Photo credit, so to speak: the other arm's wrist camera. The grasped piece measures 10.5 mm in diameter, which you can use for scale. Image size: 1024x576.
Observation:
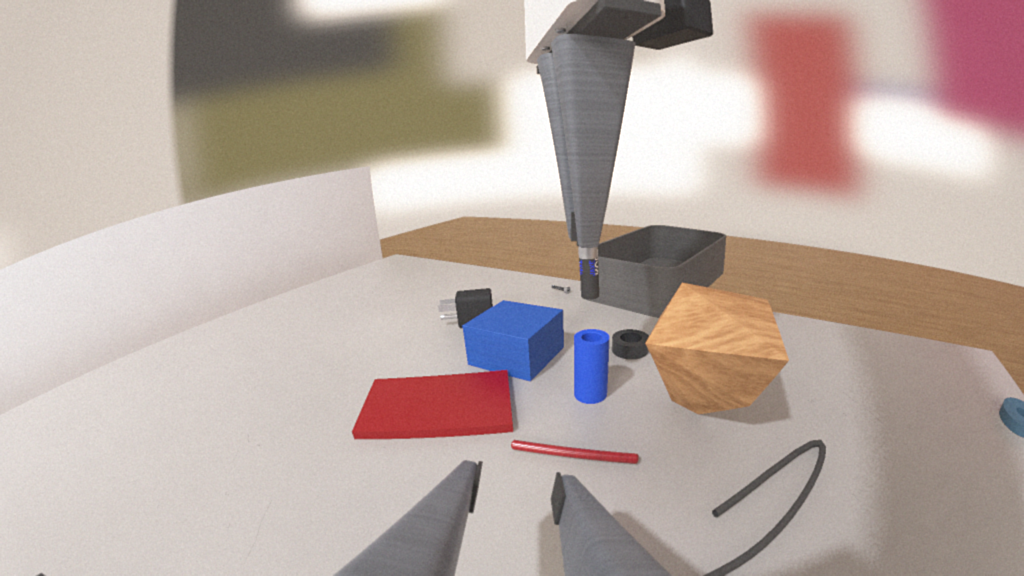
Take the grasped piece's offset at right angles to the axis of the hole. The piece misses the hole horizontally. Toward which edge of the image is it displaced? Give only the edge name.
left
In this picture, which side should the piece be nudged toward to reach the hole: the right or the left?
It should be nudged toward the right.
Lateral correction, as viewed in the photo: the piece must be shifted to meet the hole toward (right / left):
Right
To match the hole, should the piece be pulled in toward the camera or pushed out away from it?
Pulled in
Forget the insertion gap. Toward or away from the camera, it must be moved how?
Toward the camera
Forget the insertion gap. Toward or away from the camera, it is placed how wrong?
Too far away from the camera
